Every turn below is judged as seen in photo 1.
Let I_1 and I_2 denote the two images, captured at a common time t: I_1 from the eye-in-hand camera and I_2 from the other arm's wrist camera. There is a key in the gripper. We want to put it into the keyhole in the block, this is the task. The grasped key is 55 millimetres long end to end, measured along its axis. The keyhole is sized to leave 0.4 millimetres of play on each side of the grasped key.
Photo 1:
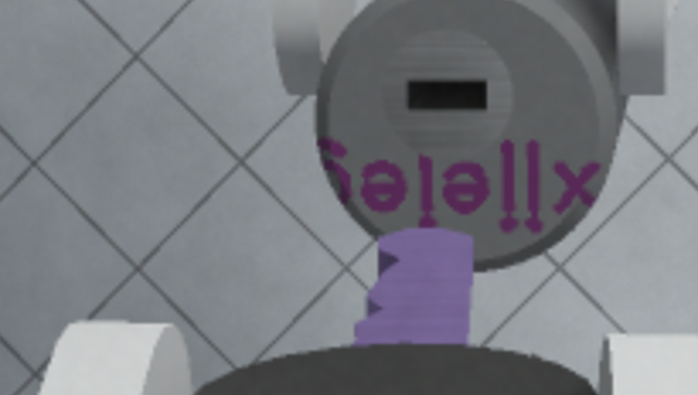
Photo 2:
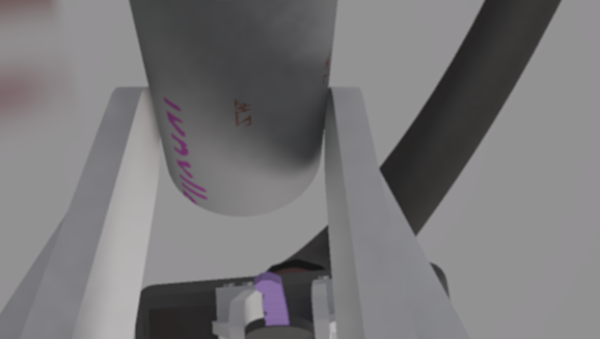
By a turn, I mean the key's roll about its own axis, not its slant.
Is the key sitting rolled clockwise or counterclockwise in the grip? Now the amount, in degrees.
counterclockwise, 2°
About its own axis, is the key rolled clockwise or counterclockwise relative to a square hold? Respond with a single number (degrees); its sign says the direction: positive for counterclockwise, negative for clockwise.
2
